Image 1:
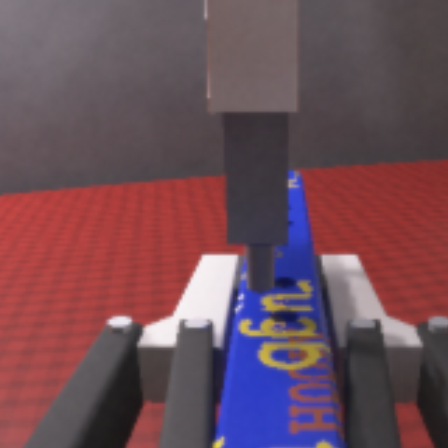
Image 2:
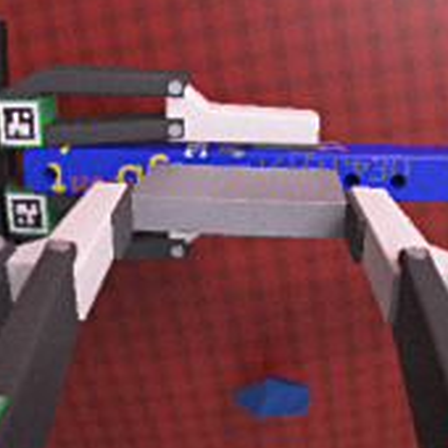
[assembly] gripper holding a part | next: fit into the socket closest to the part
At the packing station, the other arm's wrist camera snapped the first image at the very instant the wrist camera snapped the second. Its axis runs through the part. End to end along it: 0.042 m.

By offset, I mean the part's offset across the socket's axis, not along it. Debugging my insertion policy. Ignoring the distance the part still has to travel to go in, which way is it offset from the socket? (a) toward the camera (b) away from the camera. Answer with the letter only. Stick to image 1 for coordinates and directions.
a
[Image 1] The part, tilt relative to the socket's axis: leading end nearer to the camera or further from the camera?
Further
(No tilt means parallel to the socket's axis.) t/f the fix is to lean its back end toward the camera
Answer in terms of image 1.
false
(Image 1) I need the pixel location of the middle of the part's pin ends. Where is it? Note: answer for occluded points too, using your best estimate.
(263, 245)
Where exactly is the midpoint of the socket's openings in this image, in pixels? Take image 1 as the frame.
(283, 248)
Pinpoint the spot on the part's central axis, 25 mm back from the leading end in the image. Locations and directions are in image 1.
(261, 133)
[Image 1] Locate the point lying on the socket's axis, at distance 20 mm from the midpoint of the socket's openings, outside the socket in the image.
(283, 168)
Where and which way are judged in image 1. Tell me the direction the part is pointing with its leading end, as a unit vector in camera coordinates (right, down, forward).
[0.01, 0.95, 0.33]
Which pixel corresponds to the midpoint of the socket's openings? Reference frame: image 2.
(287, 179)
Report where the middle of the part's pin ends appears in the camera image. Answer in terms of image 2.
(245, 171)
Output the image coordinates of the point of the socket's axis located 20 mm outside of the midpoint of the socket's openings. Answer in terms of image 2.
(291, 199)
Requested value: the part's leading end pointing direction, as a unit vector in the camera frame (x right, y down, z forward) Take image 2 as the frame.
[0.08, -0.27, 0.96]
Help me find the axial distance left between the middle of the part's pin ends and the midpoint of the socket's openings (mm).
5.7 mm
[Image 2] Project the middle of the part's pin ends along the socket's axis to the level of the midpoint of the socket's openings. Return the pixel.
(245, 166)
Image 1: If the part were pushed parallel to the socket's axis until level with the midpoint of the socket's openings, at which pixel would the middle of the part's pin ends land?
(263, 269)
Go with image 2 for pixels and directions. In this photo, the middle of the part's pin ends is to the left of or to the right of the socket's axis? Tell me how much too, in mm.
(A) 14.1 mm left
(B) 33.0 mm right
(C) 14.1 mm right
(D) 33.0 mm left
A
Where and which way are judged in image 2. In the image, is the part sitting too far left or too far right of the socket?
Left
